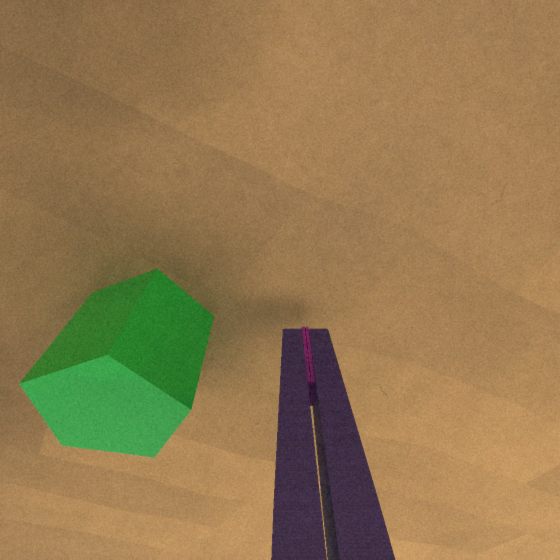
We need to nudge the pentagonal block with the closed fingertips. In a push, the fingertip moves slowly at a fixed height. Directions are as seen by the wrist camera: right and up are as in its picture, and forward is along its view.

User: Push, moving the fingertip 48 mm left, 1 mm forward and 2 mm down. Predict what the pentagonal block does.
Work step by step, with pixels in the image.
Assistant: The push goes from [304, 337] to [172, 343].
In the image, it goes mostly left.
The center of mass is at [134, 359]. Projected to the push's height, it's at [140, 347].
The push's line passes through the center of mass.
Pushing left, through the center of mass, slides it with almost no turn.
Answer: It slides along with almost no turn.
